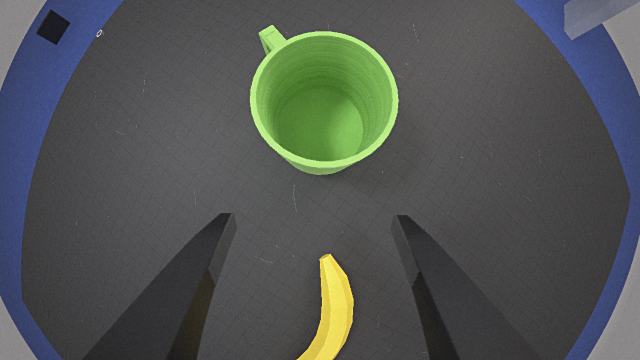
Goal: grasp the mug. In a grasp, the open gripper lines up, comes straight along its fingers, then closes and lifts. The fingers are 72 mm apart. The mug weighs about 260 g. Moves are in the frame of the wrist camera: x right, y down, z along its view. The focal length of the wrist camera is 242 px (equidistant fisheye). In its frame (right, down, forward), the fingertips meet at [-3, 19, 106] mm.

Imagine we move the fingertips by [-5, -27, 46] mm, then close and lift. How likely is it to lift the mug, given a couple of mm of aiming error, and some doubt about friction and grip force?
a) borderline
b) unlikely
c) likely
b

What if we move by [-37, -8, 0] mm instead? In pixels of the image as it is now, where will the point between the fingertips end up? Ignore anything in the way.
[234, 202]

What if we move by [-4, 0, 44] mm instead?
[308, 210]

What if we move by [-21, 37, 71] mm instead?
[289, 253]

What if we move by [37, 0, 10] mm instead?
[389, 217]
